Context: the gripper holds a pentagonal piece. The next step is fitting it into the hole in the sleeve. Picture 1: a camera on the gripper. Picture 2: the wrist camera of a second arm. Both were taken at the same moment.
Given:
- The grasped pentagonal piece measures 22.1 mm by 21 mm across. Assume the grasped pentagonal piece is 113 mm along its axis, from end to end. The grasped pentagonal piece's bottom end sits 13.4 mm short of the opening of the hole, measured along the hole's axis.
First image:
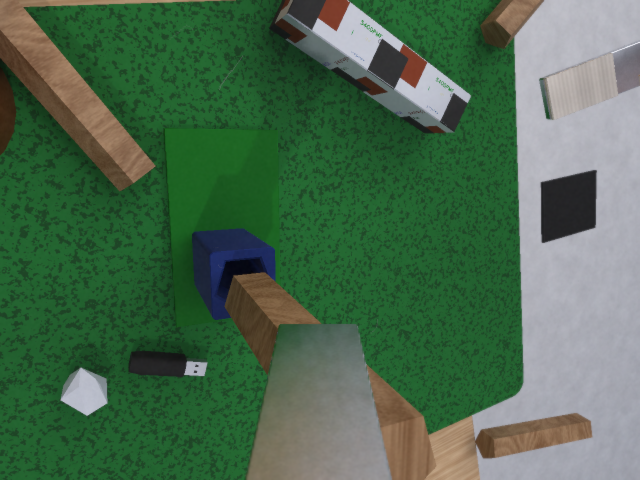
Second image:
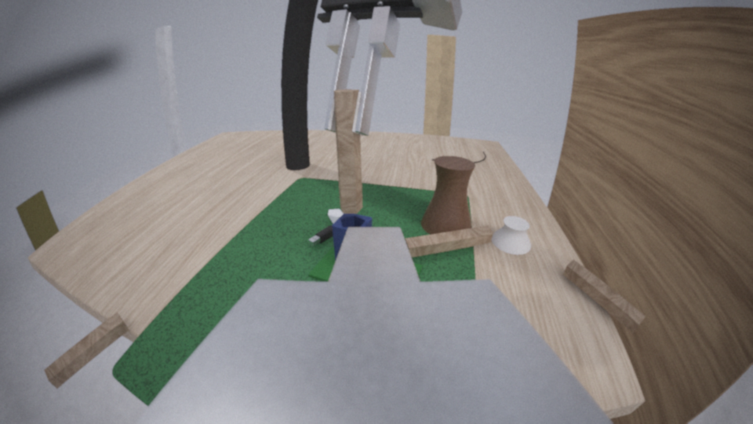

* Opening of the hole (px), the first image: [244, 283]
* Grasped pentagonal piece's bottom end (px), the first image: [249, 295]
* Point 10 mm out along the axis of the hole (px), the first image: [249, 289]
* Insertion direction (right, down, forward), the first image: [-0.39, -0.17, 0.90]
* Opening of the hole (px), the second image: [352, 221]
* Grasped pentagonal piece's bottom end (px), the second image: [350, 208]
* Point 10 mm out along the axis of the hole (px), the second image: [351, 212]
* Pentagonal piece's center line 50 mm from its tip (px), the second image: [348, 159]
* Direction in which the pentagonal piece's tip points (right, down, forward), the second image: [0.01, 0.87, 0.49]
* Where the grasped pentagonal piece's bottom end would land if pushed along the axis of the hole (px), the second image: [351, 220]
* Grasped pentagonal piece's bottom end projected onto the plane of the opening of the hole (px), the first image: [242, 286]
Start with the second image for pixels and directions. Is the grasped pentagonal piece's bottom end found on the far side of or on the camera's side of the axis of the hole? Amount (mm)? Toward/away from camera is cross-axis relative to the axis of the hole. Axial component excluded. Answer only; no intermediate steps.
Far side, 1.5 mm
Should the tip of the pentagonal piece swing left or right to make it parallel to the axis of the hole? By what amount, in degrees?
Left, 0.7 degrees
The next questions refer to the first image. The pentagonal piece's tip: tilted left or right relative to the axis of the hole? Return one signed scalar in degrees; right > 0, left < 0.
0.0
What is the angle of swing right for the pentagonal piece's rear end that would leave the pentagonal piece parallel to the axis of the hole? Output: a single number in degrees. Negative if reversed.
0.0
